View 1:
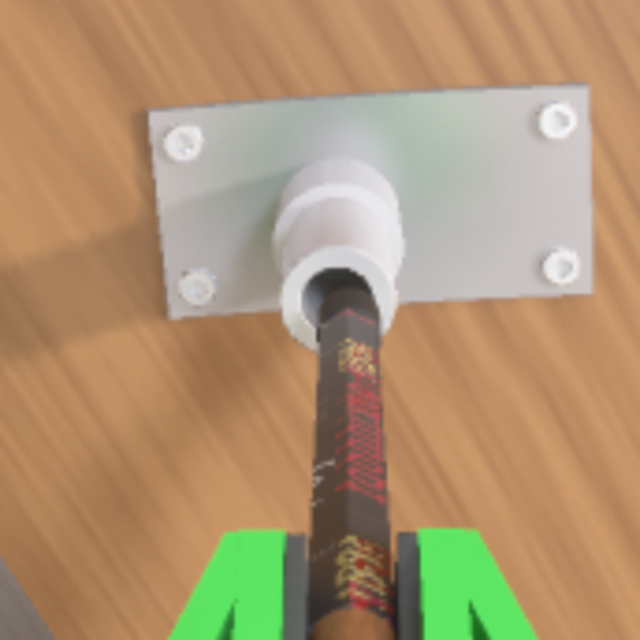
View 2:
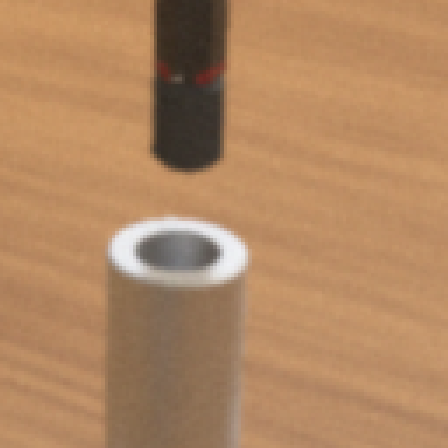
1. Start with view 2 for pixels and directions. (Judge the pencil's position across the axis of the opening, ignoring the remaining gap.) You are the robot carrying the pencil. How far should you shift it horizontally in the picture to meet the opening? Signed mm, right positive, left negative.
-0.7 mm

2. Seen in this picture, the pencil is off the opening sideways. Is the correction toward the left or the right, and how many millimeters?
Toward the left, 0.7 mm

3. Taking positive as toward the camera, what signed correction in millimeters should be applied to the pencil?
+1.7 mm

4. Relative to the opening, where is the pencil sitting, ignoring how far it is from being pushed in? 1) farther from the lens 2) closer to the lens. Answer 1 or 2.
1

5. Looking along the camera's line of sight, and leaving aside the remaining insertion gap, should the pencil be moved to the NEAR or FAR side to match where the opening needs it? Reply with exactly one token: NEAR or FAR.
NEAR
